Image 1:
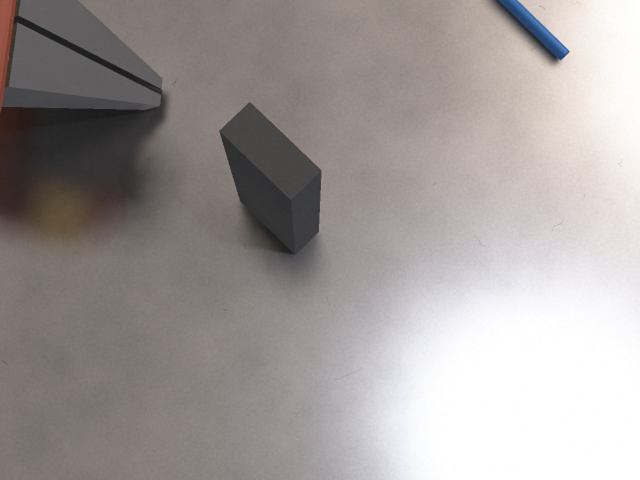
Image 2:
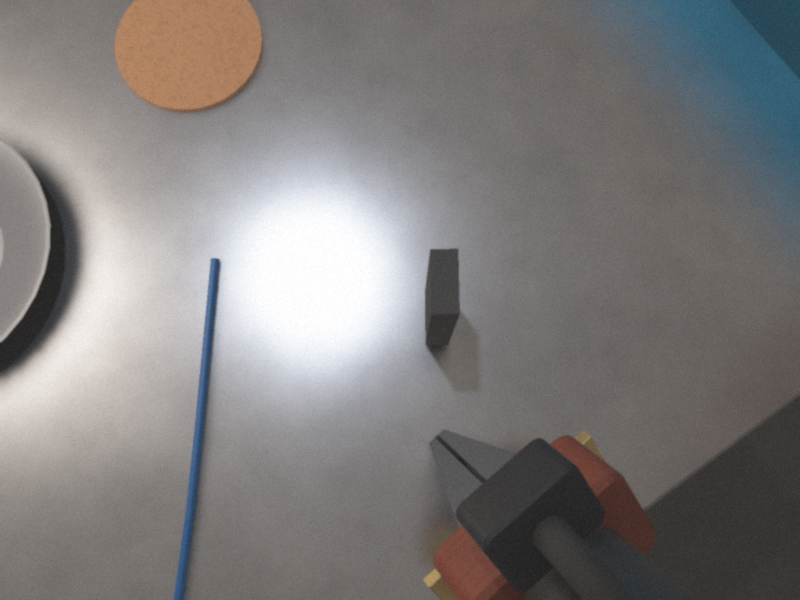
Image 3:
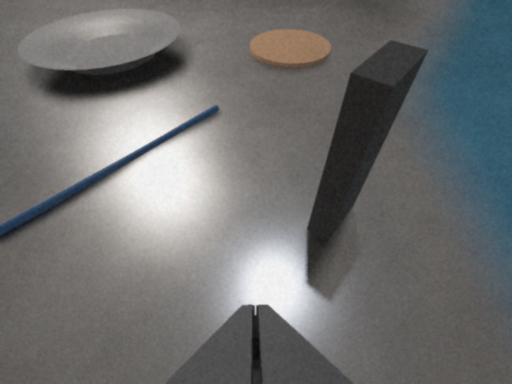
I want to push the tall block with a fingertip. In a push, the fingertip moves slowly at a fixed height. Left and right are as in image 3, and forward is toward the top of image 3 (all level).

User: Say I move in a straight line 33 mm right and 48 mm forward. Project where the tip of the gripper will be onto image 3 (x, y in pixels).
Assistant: (313, 222)

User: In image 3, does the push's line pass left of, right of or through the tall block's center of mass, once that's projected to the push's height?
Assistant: Left of it

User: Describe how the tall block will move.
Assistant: It slides, and turns clockwise by about 5° (seen from above).
